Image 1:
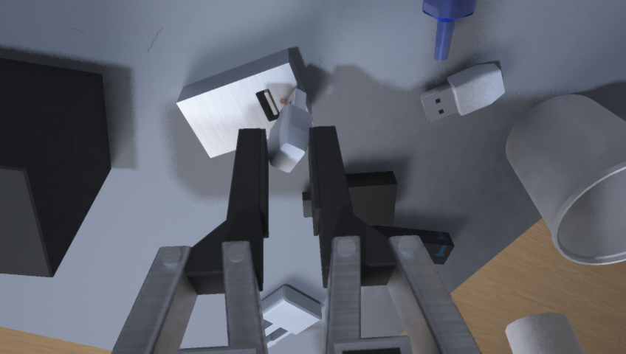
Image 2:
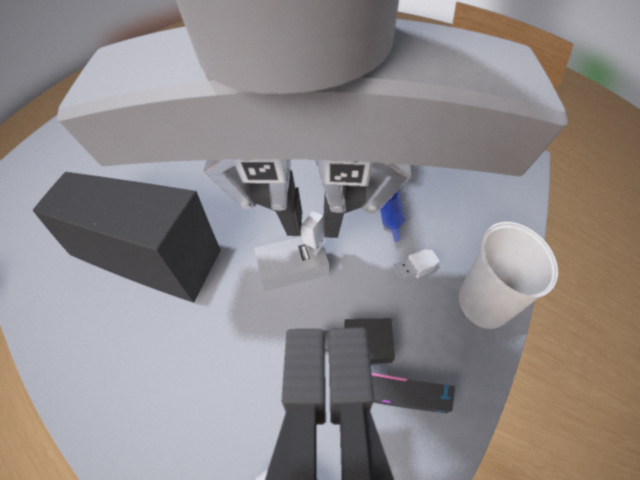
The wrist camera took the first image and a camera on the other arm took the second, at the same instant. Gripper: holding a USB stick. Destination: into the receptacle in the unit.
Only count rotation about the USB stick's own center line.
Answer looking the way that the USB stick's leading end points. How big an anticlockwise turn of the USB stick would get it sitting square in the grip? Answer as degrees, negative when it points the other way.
30
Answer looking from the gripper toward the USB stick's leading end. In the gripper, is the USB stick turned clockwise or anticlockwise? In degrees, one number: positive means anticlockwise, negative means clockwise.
-30
